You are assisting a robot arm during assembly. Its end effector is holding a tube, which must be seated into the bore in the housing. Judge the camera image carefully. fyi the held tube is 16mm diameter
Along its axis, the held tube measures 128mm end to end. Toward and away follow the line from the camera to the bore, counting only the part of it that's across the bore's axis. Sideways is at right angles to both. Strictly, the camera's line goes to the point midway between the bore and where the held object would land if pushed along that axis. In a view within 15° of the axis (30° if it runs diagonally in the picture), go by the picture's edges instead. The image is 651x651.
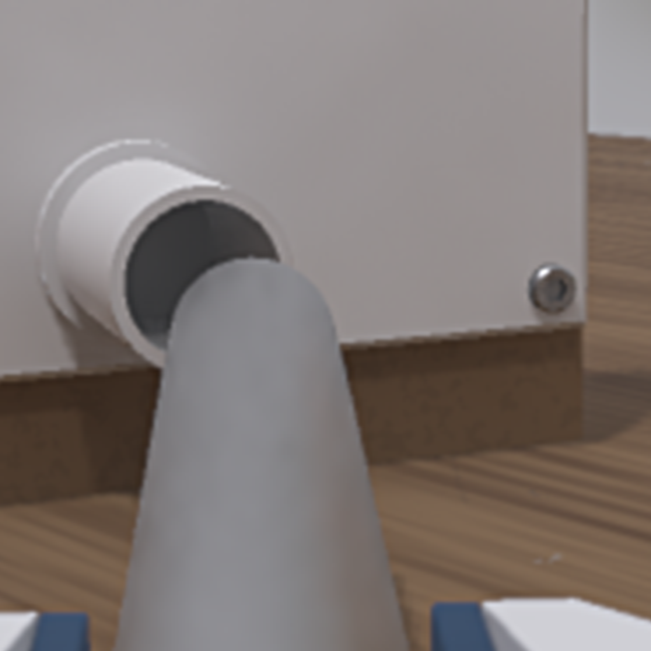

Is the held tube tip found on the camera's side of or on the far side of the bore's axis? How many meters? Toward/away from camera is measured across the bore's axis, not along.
0.0030 m to the far side
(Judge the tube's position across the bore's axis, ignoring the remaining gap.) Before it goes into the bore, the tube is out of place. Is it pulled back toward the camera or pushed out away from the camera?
Pushed out
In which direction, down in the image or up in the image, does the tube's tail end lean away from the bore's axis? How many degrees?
9.0° down
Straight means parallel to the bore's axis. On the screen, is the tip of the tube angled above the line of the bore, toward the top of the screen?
Yes
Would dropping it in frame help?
No
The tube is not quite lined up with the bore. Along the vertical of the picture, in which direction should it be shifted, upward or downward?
Upward
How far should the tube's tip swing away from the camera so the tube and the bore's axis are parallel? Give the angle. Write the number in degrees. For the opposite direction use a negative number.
-12.9
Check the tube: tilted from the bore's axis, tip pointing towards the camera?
no
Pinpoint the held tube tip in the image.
[252, 340]
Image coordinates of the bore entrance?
[203, 281]
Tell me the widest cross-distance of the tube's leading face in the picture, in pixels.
165
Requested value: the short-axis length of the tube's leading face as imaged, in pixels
161
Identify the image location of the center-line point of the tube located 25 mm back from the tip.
[254, 397]
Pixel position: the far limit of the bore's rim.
[269, 321]
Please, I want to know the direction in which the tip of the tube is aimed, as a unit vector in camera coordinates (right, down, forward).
[-0.01, -0.26, 0.96]
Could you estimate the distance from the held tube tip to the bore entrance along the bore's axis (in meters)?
0.0141
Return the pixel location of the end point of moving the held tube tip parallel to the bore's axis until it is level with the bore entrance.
[215, 316]
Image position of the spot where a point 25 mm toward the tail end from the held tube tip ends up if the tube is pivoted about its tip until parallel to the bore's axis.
[333, 390]
